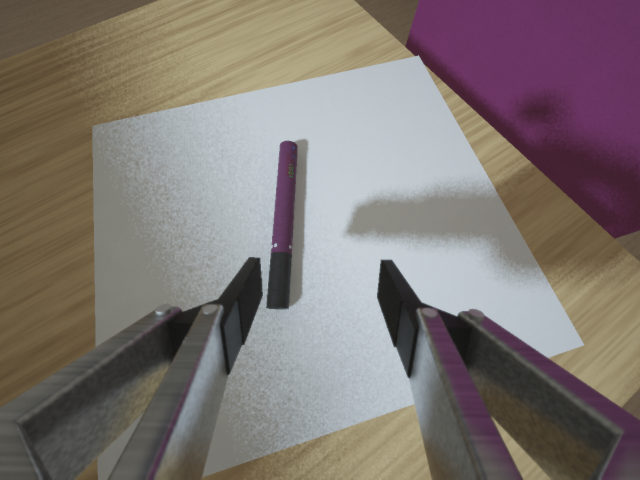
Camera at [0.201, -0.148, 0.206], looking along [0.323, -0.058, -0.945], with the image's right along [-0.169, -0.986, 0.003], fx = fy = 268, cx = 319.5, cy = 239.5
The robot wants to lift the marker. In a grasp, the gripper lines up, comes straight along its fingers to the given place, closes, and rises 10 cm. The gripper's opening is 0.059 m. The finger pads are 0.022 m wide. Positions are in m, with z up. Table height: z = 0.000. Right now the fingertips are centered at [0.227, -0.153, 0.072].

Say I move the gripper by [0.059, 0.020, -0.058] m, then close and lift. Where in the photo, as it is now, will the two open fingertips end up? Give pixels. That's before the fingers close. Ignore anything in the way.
[243, 221] and [319, 222]

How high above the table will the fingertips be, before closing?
0.014 m

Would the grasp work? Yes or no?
Yes

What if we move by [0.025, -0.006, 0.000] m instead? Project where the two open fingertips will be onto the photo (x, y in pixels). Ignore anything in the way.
[267, 229] and [377, 231]

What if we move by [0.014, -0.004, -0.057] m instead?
[280, 272] and [362, 273]

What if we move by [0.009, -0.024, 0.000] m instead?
[305, 251] and [418, 253]

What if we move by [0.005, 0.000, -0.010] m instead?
[264, 271] and [372, 273]

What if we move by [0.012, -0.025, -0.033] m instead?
[308, 262] and [400, 264]

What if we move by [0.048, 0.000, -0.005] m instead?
[255, 198] and [357, 200]
